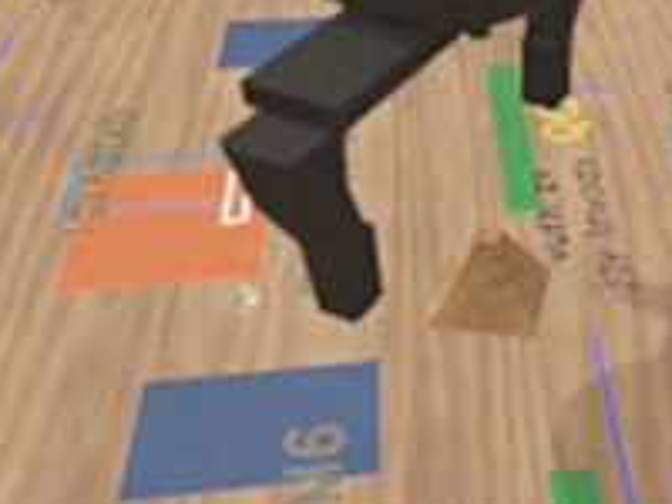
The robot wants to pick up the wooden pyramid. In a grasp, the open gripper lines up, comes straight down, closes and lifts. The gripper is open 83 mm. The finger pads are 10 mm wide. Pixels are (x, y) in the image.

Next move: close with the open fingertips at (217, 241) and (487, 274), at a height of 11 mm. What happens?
A finger hits the wooden pyramid on the way in.
